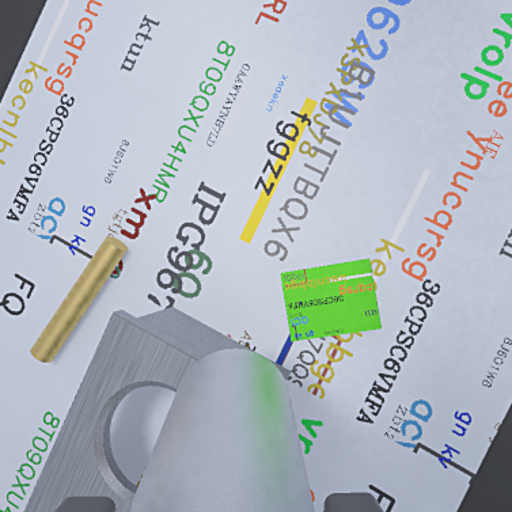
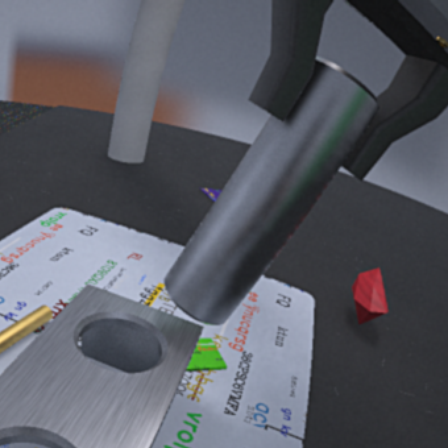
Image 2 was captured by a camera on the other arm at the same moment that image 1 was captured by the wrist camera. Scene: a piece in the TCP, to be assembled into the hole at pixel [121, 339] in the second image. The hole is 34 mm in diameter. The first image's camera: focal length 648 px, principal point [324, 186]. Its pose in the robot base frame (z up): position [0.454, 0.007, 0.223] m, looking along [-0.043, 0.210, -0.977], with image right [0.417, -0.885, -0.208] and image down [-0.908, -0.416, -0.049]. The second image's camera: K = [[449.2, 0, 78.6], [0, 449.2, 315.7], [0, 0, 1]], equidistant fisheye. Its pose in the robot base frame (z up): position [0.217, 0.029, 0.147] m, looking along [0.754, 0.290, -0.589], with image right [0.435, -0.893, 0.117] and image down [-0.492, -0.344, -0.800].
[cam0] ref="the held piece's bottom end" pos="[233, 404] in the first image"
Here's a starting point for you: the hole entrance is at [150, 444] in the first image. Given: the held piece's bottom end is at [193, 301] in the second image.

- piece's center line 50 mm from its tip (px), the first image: [226, 479]
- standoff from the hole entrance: 10.8 mm
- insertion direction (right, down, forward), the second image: [-0.12, 0.80, 0.59]
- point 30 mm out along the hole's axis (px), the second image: [135, 275]

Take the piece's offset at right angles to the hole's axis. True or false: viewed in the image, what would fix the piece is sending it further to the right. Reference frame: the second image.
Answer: False

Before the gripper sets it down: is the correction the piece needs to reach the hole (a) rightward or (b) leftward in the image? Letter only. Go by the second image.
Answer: b

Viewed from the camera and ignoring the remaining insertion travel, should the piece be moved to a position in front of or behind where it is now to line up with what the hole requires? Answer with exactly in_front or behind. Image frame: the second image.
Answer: in_front

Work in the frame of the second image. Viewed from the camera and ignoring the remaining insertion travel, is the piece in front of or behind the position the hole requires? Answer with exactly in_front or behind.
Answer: behind
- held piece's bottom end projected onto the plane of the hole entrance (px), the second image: [187, 322]
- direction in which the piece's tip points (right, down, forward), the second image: [-0.43, 0.72, 0.55]
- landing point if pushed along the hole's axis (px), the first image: [245, 394]
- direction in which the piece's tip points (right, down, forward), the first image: [-0.11, 0.03, 0.99]

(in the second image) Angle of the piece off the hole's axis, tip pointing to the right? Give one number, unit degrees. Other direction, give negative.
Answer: -18

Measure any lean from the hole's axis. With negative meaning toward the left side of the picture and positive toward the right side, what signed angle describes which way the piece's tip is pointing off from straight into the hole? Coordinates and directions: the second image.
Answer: -18°
